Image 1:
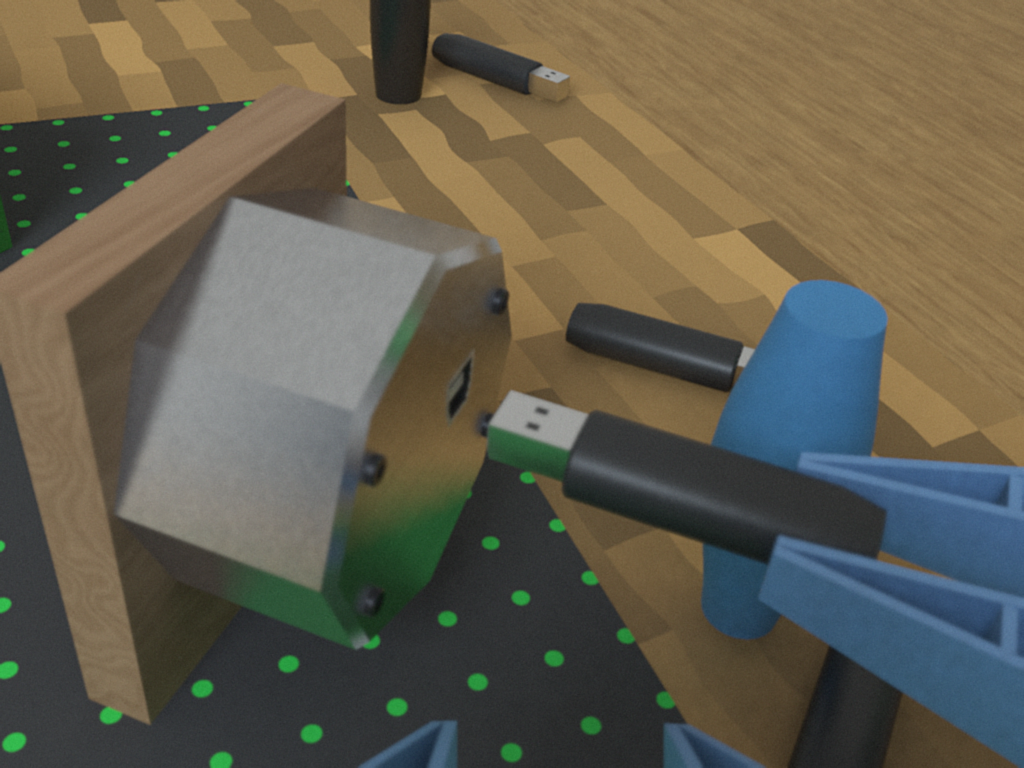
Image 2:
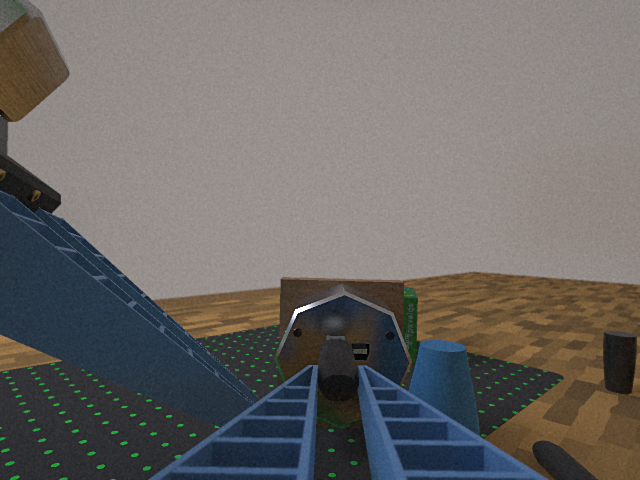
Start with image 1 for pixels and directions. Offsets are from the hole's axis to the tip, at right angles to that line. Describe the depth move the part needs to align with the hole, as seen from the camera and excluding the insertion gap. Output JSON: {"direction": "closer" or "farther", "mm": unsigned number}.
{"direction": "farther", "mm": 13}
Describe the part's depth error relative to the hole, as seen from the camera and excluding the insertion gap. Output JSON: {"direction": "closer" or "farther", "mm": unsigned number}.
{"direction": "closer", "mm": 13}
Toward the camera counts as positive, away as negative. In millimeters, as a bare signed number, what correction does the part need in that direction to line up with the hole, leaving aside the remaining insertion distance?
-13
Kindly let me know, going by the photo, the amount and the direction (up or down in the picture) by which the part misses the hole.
Down, 3 mm
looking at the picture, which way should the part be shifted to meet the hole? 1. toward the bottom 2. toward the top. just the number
2
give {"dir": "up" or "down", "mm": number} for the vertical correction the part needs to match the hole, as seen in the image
{"dir": "up", "mm": 3}
